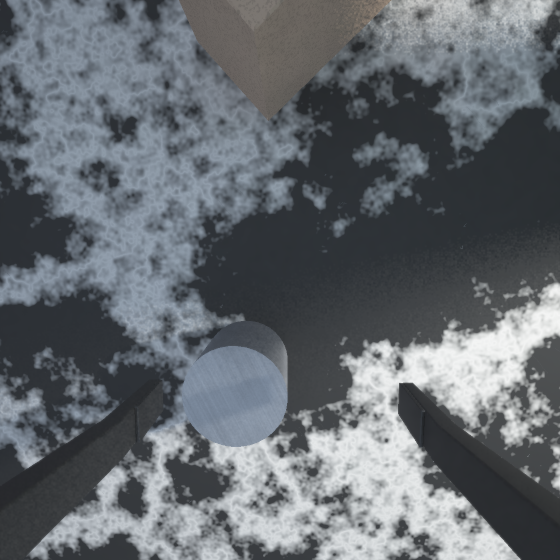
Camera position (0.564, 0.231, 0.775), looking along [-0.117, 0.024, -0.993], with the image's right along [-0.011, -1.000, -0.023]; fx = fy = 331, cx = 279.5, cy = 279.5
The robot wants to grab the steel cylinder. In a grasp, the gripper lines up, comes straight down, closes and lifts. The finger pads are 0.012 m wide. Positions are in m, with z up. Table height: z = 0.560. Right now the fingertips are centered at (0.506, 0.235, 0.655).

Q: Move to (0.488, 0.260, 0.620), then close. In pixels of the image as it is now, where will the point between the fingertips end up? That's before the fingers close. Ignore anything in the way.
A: (230, 397)

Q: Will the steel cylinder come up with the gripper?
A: No
